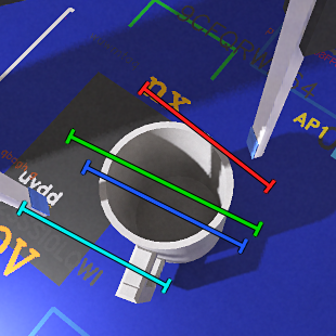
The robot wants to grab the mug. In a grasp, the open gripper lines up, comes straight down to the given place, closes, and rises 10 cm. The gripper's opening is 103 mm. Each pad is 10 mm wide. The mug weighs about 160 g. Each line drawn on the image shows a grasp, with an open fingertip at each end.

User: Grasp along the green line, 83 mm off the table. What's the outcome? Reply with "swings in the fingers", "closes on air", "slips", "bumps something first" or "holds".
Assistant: closes on air
